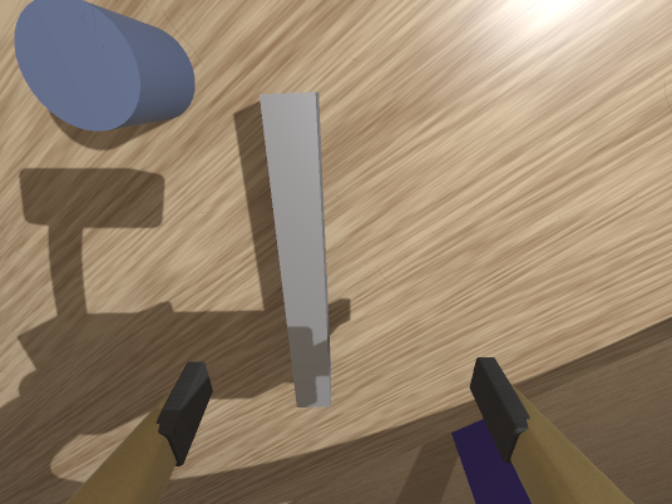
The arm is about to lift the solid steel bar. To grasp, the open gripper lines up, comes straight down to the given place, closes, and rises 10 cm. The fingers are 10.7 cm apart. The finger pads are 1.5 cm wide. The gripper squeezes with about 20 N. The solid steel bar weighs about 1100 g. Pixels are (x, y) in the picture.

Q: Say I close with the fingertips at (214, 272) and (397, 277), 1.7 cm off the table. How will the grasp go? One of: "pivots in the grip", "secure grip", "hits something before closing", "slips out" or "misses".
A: secure grip
